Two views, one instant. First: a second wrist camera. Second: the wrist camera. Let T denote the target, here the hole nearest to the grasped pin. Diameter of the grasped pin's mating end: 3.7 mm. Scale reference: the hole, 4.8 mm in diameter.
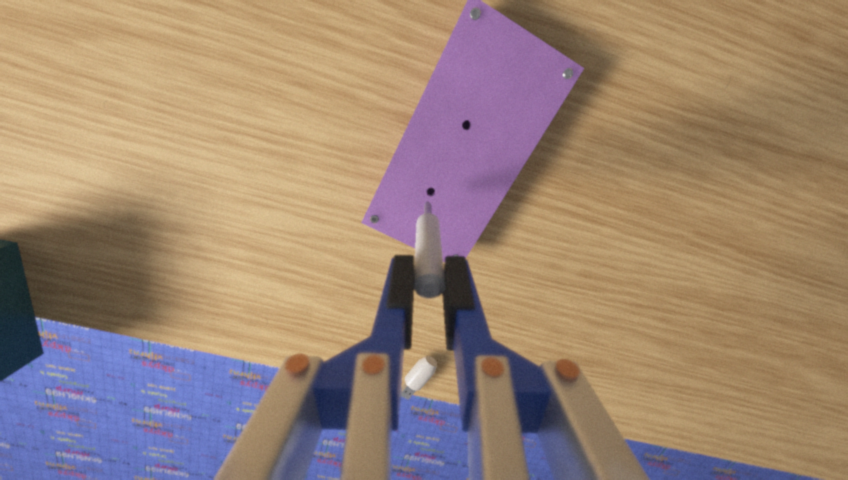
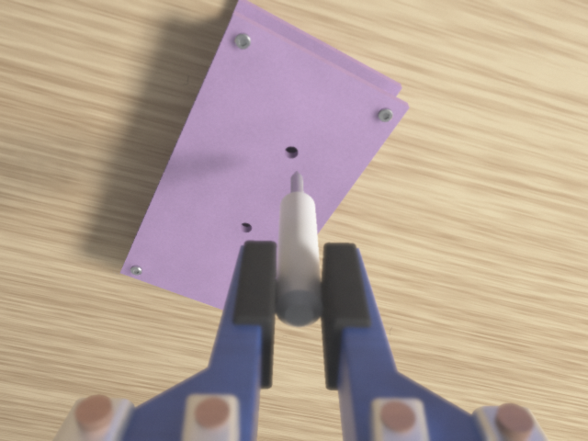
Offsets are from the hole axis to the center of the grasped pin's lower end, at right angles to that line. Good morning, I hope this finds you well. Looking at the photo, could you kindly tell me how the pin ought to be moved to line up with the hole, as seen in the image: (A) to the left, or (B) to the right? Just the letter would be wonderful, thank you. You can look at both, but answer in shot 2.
A
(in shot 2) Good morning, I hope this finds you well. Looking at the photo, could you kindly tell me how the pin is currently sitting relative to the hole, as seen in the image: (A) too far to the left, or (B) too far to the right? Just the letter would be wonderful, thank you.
B
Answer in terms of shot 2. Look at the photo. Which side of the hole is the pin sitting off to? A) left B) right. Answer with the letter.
B
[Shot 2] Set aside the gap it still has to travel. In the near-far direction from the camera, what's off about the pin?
It's too near the camera.
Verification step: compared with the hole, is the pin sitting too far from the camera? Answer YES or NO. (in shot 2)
NO
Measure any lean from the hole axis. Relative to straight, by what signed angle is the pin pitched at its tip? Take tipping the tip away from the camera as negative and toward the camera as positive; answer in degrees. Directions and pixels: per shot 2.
-8°
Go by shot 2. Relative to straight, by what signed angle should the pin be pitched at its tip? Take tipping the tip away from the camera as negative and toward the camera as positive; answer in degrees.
+8°
